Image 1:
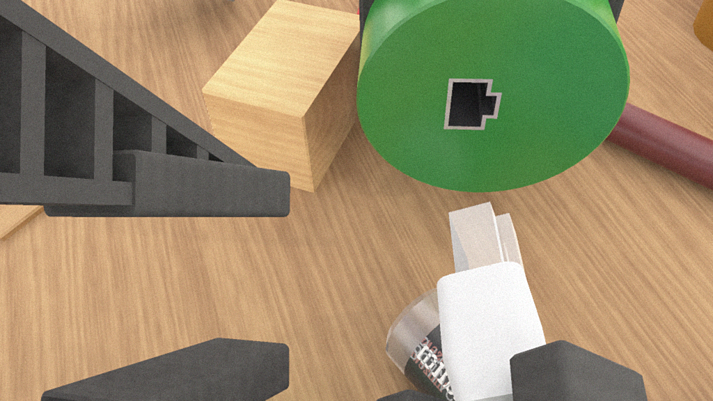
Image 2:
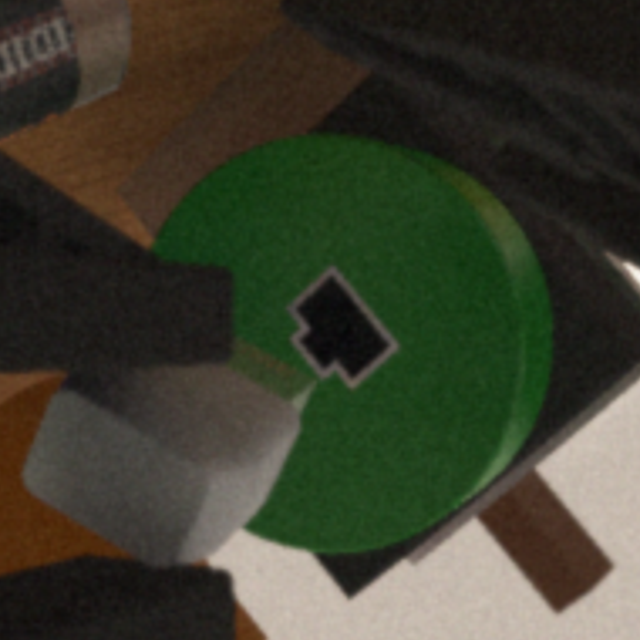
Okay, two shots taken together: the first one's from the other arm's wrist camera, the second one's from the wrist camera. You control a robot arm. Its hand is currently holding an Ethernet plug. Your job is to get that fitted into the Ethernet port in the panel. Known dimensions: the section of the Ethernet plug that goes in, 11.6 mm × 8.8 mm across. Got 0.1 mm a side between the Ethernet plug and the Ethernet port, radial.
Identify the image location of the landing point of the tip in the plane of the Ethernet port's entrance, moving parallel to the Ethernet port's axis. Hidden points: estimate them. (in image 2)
(365, 352)
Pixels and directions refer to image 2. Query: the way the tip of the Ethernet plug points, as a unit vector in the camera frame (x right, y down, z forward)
[0.24, -0.18, 0.95]
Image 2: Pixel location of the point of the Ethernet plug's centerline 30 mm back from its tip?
(132, 466)
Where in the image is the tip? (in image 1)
(478, 231)
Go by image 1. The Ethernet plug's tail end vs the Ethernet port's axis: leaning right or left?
right
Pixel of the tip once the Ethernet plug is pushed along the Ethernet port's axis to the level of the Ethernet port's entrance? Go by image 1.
(468, 88)
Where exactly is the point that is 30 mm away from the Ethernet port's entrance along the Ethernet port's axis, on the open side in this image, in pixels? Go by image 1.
(474, 221)
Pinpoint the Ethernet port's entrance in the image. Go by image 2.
(342, 327)
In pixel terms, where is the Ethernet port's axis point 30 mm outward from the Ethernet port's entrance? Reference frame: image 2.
(247, 343)
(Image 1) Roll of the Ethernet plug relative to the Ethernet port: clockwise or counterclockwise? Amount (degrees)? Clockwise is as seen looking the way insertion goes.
counterclockwise, 21°
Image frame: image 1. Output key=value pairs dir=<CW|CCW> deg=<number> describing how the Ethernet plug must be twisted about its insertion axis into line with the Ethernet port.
dir=CW deg=21
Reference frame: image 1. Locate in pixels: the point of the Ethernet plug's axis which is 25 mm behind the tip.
(500, 364)
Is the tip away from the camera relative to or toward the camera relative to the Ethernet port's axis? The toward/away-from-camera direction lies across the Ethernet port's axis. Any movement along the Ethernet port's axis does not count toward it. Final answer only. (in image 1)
toward
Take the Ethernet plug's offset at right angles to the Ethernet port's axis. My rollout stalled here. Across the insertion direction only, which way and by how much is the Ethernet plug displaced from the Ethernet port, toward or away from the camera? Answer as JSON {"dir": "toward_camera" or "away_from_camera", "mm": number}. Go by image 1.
{"dir": "toward_camera", "mm": 4.3}
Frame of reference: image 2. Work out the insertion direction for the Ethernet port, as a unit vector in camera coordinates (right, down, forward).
[0.31, -0.04, 0.95]
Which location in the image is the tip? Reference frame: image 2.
(253, 379)
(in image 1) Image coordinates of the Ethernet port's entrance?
(467, 105)
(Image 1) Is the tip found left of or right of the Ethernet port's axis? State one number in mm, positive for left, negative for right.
-0.5
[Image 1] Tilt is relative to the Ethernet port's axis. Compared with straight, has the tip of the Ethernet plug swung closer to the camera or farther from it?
farther
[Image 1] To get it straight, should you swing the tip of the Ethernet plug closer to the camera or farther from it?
closer
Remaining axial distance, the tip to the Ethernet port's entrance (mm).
35.5 mm
